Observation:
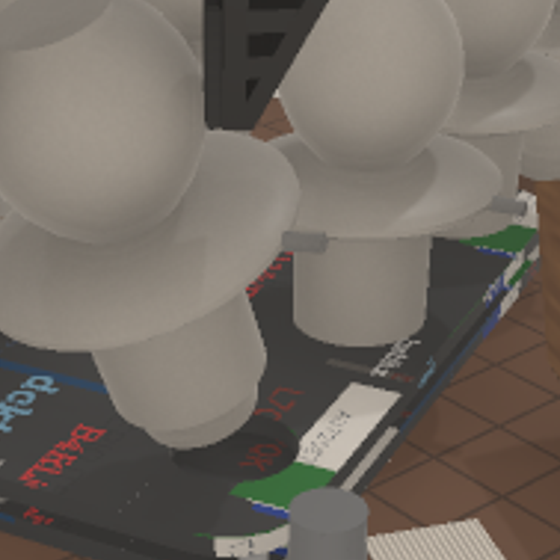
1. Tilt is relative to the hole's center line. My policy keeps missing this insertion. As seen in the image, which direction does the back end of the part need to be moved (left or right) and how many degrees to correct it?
Right, 15 degrees

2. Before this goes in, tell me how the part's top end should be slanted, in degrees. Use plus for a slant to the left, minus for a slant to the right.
-15°

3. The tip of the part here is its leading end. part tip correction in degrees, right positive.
-15

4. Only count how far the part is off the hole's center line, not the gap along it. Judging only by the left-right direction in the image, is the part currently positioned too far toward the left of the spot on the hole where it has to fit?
Yes

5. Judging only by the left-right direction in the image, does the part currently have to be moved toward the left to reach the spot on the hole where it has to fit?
No

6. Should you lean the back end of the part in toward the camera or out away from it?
away

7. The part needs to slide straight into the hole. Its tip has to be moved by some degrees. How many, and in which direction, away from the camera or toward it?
10 degrees, toward the camera.

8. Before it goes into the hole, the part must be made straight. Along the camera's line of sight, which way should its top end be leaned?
Away from the camera

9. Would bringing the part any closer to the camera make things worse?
Yes

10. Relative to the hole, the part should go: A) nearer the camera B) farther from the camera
B

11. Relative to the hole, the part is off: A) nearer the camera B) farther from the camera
A
